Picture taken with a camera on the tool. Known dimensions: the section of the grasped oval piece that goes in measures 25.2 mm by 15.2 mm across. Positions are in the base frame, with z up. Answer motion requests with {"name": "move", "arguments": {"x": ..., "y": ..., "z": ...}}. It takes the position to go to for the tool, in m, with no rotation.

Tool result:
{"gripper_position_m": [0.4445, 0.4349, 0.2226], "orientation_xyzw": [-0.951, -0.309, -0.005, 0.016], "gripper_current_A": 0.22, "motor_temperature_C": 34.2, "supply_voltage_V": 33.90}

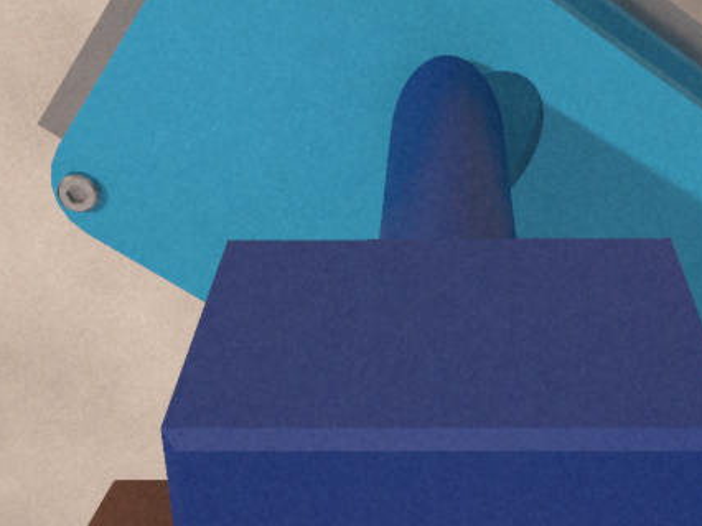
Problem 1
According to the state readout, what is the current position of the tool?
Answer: [0.4445, 0.4349, 0.2226]
